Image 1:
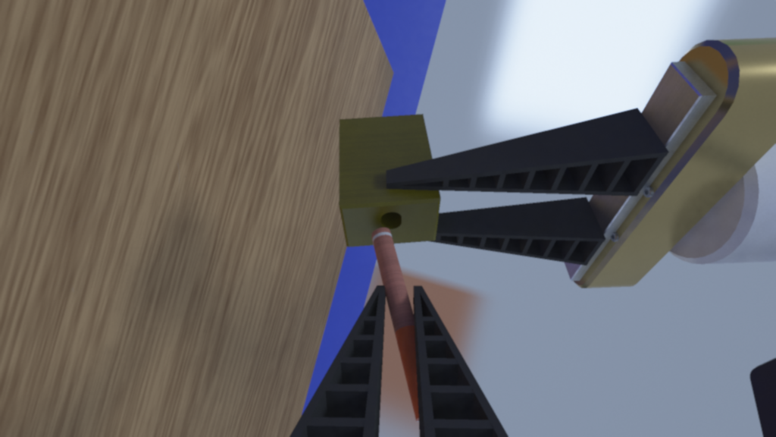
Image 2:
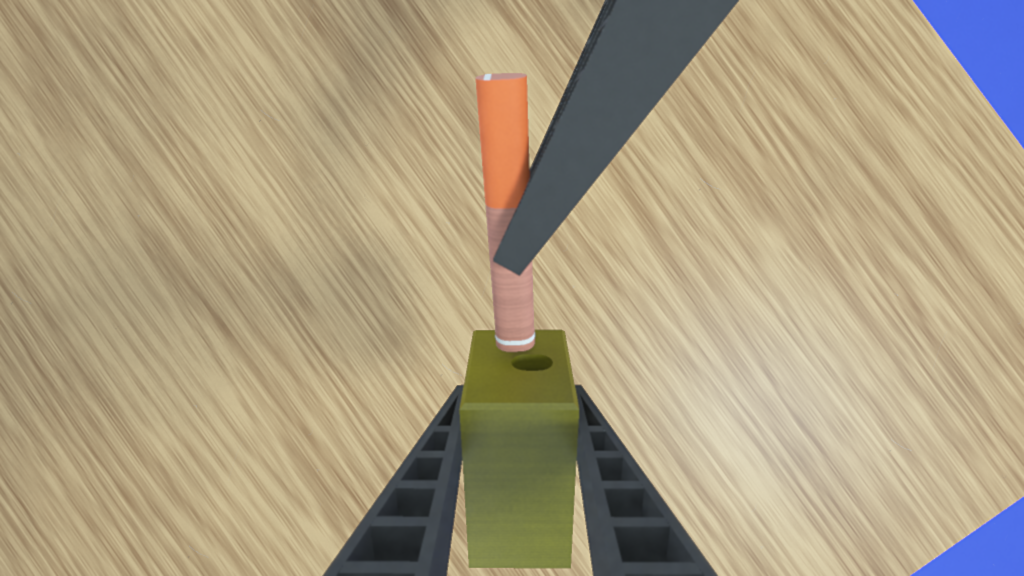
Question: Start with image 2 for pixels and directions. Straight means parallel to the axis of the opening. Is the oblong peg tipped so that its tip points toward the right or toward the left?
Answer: Its tip points toward the right.
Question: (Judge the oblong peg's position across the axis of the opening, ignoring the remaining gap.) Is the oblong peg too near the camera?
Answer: No
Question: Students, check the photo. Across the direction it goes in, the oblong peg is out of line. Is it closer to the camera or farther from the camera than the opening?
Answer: Farther
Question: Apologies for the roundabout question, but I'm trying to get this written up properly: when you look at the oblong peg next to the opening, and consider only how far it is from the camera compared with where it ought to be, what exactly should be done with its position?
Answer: Move it closer to the camera
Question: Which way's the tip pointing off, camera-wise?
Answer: Away from the camera.
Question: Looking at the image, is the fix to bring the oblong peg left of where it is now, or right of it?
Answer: The fix is to bring it right.
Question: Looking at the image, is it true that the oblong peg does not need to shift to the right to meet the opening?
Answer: No
